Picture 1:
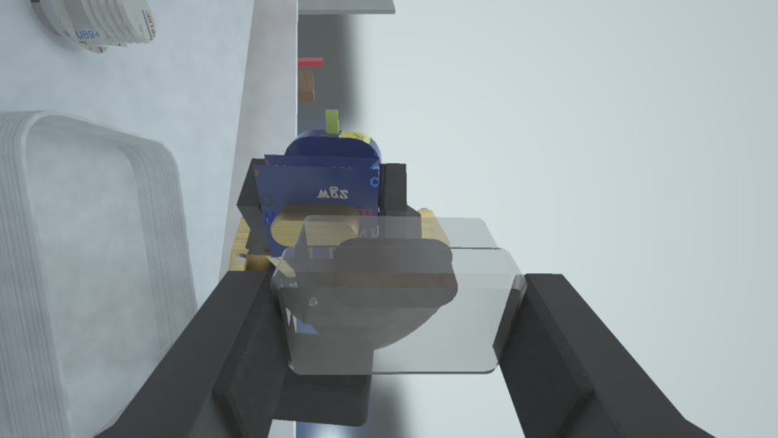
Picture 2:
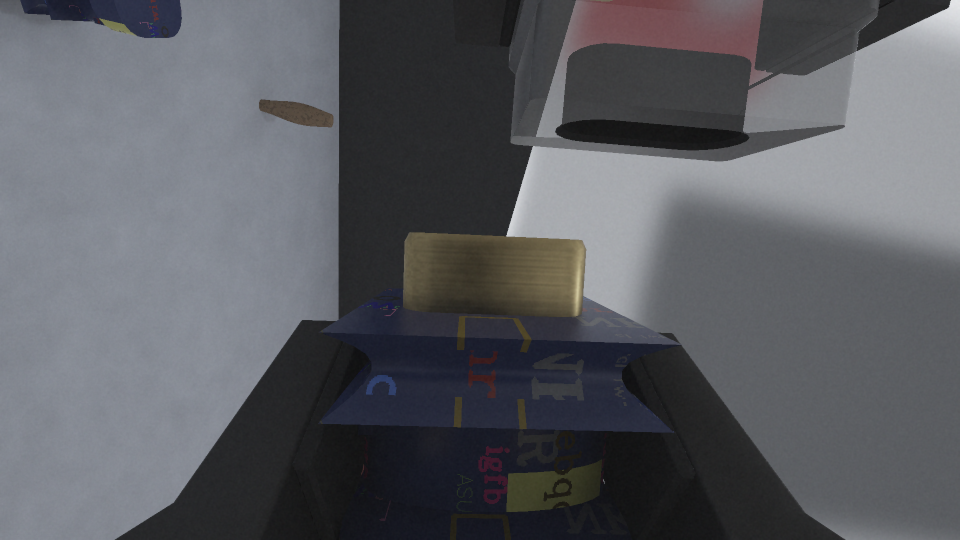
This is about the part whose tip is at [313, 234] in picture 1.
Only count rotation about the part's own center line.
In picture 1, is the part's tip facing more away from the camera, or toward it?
Toward
